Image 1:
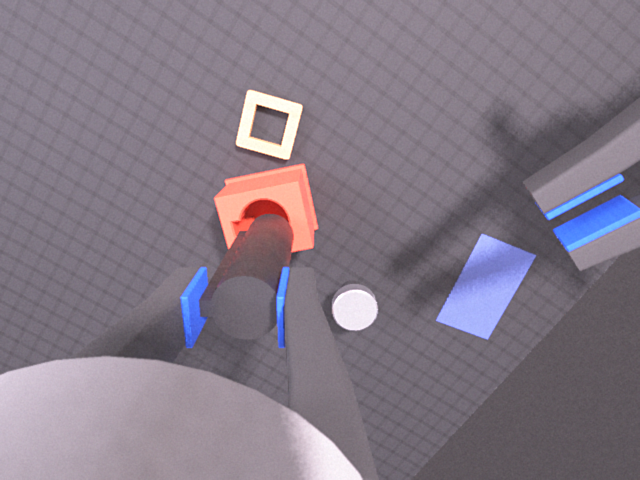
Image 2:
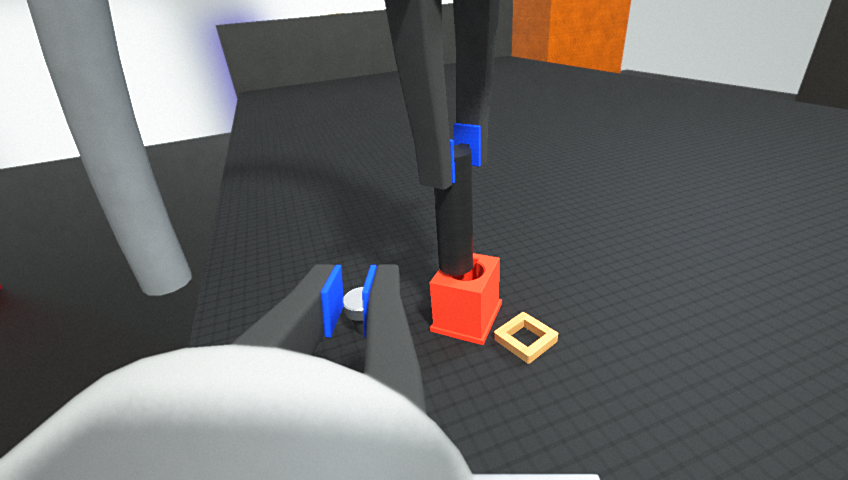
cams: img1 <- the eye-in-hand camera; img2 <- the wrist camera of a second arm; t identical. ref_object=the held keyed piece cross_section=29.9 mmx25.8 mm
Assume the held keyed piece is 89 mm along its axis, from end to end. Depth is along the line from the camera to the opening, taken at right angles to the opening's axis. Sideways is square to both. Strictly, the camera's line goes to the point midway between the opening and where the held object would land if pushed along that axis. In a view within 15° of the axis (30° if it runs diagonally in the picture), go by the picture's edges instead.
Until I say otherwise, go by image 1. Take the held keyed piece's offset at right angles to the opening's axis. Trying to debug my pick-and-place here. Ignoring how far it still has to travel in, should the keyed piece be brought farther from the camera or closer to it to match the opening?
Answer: Closer
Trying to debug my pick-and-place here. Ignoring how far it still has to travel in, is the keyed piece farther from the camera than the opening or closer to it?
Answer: Farther
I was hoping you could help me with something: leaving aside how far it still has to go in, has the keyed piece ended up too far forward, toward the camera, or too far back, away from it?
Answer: back
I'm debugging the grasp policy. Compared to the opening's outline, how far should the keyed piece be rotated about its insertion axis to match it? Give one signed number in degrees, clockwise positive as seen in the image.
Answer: -11°
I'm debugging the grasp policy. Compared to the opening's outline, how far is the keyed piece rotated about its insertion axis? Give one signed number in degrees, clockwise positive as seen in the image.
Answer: 11°
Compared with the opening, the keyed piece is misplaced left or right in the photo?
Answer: Right
